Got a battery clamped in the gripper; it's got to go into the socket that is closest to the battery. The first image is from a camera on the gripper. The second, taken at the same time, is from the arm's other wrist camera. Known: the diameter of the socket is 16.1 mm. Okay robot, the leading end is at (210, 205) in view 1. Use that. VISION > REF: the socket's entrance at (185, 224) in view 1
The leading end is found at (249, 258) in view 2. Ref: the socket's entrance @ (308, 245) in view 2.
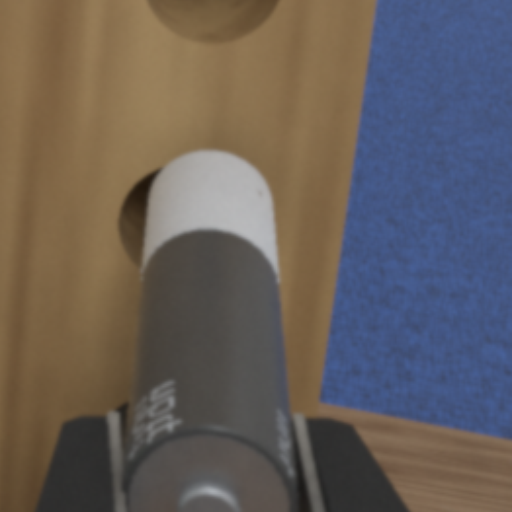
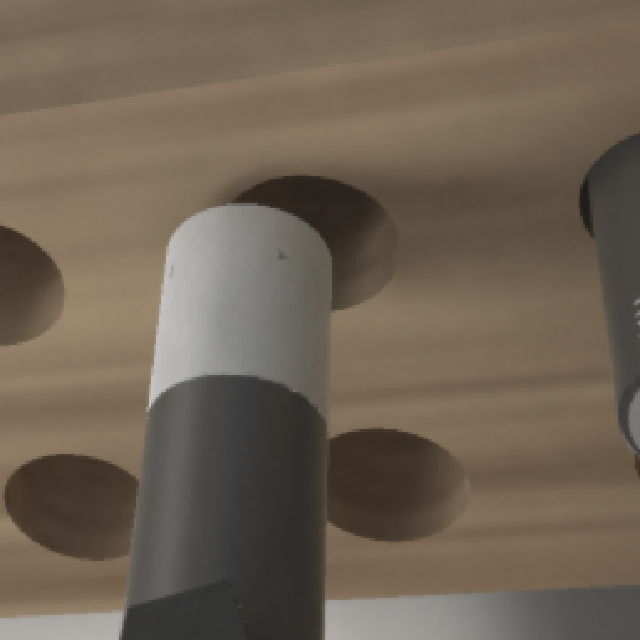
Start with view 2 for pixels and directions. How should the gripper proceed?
Tilt the battery's tail end 5° closer to the camera, pivoting on its leading end. Move the battery 5 mm right and 1 mm farther from the camera. Then slide it straight in.
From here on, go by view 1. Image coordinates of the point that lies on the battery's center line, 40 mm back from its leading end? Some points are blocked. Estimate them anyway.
(209, 426)
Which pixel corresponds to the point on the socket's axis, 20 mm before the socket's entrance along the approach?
(199, 321)
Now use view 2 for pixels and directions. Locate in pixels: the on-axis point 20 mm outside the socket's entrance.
(295, 418)
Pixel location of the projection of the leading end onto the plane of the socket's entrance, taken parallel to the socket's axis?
(252, 233)
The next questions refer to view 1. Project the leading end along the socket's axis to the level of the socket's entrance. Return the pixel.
(207, 191)
